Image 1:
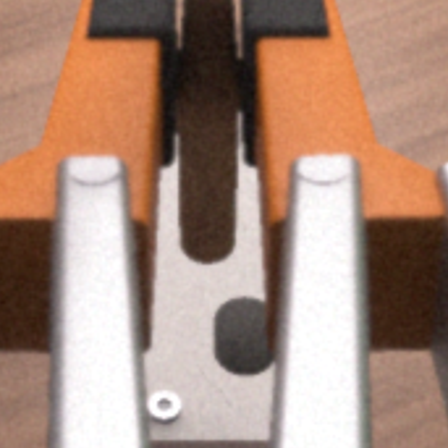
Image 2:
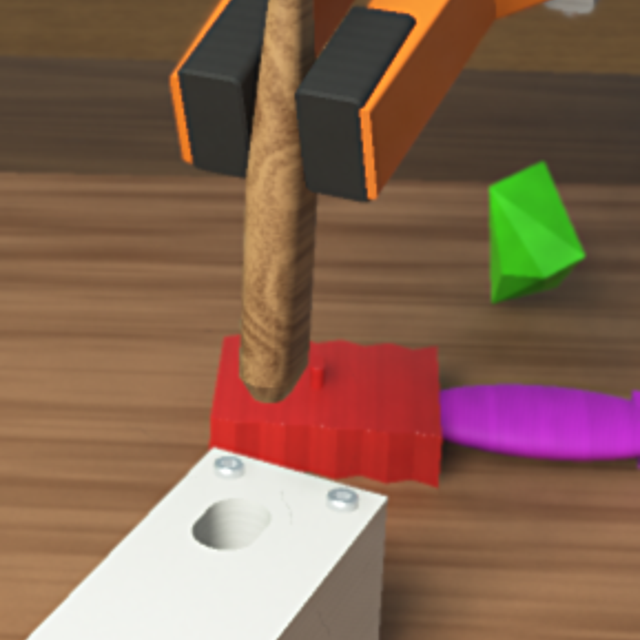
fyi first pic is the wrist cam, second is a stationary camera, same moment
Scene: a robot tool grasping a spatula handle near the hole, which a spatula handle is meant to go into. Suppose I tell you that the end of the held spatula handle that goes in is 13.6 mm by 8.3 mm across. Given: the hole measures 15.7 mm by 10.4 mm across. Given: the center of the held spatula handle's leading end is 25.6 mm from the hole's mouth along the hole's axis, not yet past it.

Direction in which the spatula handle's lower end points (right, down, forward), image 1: [0.00, 0.74, 0.68]
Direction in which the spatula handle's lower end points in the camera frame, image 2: [0.02, 0.93, 0.36]
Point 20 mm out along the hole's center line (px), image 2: (234, 414)
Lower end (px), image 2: (272, 391)
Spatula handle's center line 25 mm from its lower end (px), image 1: (208, 136)
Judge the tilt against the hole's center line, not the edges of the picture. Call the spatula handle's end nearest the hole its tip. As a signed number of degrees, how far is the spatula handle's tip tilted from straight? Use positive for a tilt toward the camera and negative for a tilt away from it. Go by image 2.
+2°
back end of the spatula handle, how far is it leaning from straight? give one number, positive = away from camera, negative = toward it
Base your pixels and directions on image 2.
+2°
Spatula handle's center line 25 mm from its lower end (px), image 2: (279, 240)
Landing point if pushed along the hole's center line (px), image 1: (207, 336)
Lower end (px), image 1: (207, 242)
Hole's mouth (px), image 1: (245, 335)
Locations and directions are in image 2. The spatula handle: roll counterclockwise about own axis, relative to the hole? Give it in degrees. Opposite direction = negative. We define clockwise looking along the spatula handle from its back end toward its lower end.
0
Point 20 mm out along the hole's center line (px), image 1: (247, 263)
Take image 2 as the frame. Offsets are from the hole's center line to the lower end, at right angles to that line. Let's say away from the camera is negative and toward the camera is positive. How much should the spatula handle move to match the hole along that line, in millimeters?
-2.4 mm
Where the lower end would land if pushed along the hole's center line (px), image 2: (267, 534)
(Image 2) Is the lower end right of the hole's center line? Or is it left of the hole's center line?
Right
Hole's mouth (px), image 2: (231, 523)
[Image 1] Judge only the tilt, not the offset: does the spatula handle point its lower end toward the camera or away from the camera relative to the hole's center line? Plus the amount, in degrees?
2° away
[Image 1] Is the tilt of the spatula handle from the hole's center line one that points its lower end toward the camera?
No
